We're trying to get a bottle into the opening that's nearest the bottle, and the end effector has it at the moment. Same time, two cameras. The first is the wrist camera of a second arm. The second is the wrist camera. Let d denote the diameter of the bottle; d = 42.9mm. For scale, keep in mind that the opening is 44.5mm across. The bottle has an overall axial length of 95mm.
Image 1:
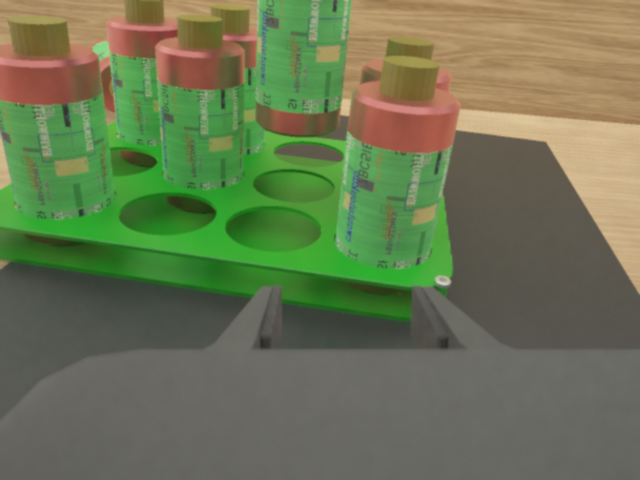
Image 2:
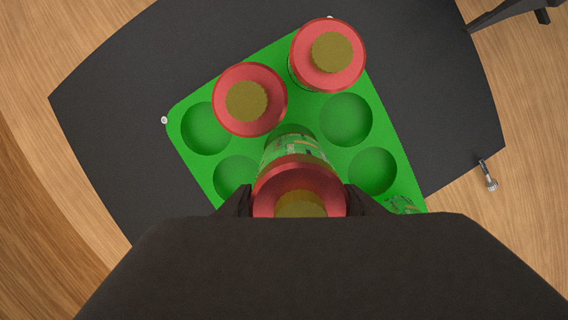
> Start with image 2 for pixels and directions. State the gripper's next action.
It's lined up and straight, so slide it straight in.
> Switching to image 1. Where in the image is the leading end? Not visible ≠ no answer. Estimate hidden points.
x=297, y=124
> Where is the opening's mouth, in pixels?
x=294, y=184
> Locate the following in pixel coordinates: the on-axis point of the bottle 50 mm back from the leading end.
x=303, y=20
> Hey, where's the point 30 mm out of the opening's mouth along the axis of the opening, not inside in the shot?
x=297, y=131
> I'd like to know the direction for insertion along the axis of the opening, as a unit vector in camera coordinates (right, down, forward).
[-0.08, 0.87, 0.49]
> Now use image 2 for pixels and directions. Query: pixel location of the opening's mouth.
x=291, y=151
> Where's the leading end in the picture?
x=293, y=161
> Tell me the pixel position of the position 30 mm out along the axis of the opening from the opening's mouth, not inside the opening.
x=292, y=160
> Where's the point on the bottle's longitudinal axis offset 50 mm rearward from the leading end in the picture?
x=296, y=186
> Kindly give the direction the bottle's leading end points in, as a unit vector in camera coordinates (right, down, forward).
[0.00, -0.25, 0.97]
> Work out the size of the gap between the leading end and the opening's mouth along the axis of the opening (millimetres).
33.4 mm
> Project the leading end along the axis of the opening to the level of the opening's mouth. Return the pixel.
x=292, y=150
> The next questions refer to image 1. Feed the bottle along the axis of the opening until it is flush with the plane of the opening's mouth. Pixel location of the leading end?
x=293, y=184
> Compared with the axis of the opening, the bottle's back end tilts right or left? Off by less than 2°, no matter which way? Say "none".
none
